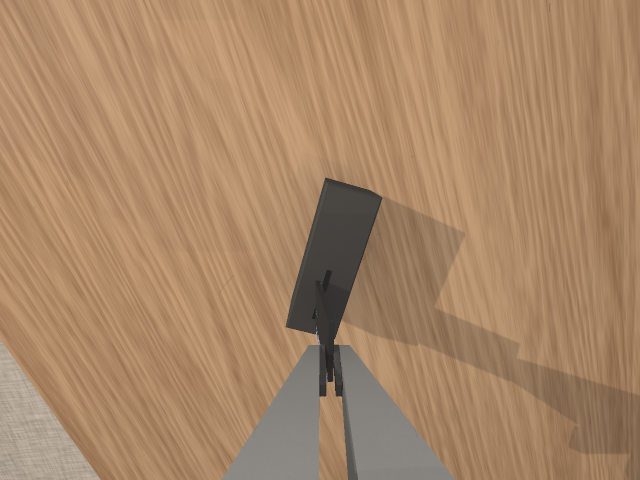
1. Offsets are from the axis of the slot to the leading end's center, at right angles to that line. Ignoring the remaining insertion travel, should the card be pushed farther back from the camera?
No.
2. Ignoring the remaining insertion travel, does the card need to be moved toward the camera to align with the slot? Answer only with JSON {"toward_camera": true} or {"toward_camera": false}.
{"toward_camera": true}
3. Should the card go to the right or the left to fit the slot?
It should go to the right.
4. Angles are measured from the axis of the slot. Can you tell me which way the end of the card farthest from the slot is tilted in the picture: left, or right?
Right
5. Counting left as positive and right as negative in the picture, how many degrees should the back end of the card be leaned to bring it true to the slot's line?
8°
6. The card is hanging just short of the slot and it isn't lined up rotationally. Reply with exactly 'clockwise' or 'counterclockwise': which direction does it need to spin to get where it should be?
clockwise
